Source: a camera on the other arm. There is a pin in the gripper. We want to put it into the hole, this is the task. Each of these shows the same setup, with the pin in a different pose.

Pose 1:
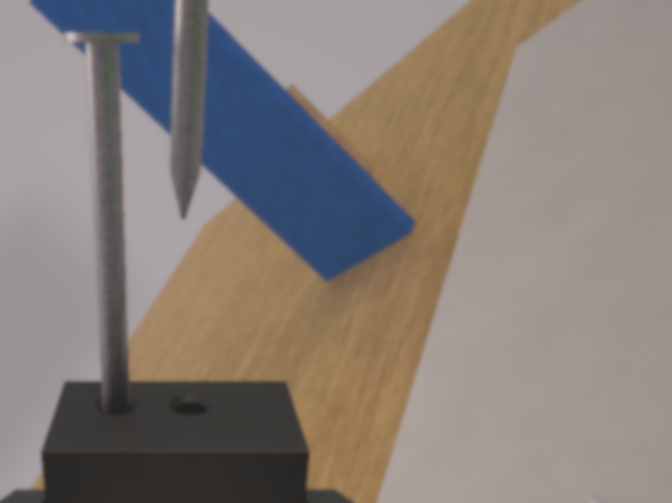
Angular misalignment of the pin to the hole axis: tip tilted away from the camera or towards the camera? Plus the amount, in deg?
Towards, 5°
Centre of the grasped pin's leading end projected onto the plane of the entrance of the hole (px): (182, 403)

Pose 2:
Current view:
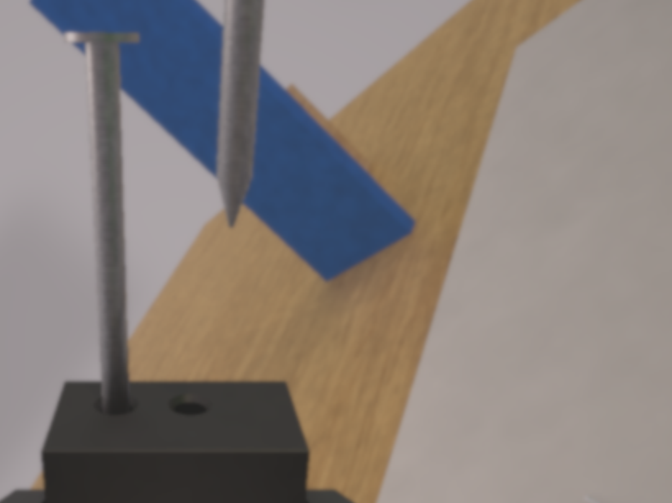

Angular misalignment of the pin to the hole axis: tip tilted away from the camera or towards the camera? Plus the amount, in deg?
Away, 7°
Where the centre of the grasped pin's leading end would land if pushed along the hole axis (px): (224, 434)

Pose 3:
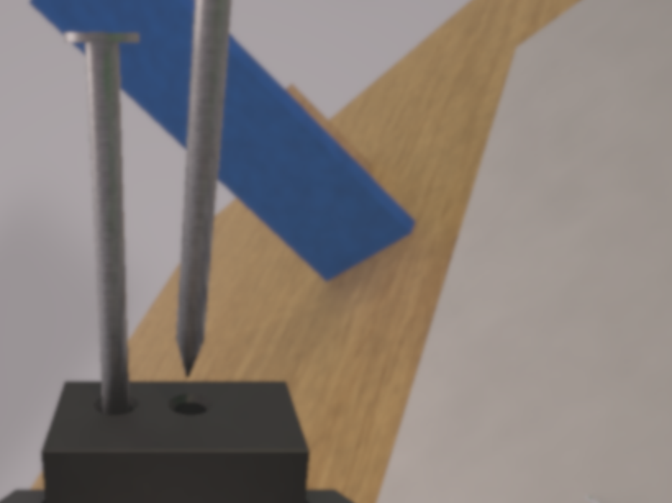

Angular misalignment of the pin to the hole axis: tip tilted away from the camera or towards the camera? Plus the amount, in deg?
Away, 4°
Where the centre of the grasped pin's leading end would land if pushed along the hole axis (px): (187, 407)
